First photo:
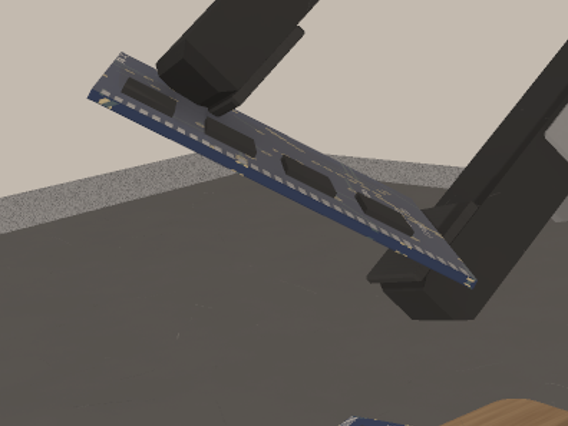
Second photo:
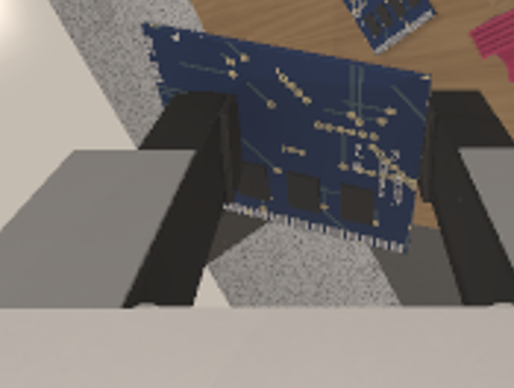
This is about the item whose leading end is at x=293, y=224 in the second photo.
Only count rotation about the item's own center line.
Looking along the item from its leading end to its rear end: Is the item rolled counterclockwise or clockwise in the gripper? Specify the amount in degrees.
17 deg counterclockwise
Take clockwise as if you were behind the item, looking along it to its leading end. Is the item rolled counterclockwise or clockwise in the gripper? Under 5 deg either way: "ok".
clockwise
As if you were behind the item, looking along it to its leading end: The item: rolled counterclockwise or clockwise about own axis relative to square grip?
clockwise
